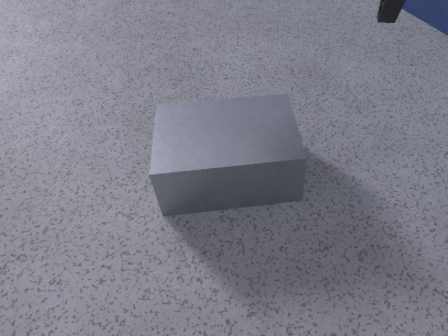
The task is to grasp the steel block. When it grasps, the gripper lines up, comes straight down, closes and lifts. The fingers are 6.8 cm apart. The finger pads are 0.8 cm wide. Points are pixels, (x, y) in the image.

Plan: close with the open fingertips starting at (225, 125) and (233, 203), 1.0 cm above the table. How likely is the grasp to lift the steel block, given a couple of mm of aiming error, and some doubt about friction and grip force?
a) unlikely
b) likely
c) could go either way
b
